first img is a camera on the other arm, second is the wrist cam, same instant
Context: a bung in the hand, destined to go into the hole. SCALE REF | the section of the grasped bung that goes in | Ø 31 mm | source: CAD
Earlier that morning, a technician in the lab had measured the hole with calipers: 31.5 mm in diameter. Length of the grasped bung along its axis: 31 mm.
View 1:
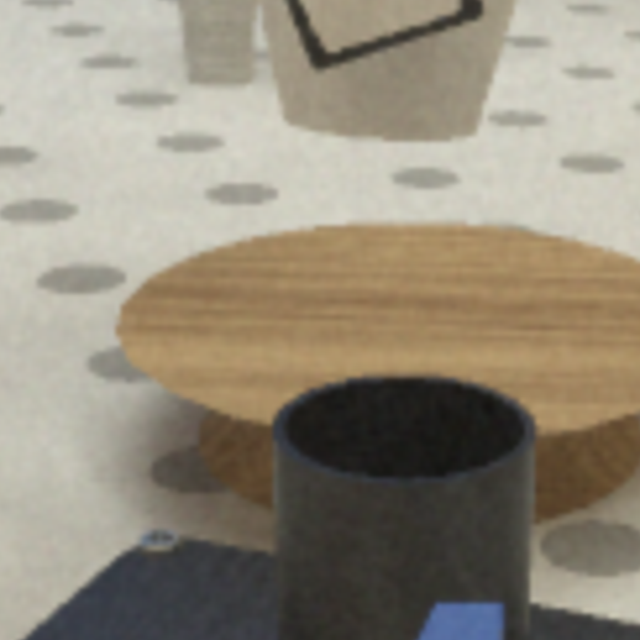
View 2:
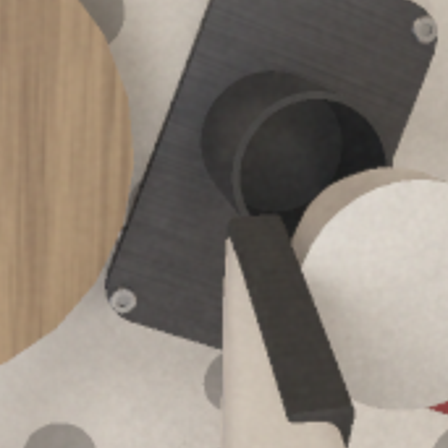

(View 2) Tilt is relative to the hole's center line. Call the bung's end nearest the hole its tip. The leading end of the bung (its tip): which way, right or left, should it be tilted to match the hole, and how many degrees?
Left, 6°

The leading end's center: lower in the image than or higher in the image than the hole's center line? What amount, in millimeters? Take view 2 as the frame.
lower, 3.2 mm

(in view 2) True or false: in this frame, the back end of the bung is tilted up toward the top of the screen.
True

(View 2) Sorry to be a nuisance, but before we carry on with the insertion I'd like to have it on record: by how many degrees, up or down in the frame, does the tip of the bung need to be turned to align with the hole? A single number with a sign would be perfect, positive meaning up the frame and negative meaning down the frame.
+2°

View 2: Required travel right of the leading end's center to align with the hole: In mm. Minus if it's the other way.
+2.2

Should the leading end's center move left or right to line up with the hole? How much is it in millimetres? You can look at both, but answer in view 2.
right, 2.2 mm
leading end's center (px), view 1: [380, 124]
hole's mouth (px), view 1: [405, 425]
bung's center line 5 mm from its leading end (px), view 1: [382, 83]
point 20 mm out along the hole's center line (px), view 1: [405, 282]
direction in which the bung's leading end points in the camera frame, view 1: [-0.09, 0.94, 0.32]
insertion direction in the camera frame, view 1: [-0.06, 0.90, 0.43]
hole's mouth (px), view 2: [314, 174]
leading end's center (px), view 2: [365, 244]
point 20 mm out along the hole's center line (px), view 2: [344, 197]
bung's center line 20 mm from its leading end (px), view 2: [394, 277]
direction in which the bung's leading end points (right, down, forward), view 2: [0.07, -0.22, 0.97]
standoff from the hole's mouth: 39.5 mm
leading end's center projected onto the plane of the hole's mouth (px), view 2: [303, 190]
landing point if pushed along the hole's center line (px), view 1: [381, 417]

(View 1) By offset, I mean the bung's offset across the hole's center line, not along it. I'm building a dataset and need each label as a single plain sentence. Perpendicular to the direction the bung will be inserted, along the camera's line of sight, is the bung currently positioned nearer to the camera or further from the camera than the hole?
It is positioned further from the camera.

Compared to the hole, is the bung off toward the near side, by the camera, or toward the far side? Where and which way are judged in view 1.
Toward the far side, 2.4 mm.

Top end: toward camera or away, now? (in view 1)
away

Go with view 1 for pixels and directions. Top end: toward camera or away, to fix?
toward
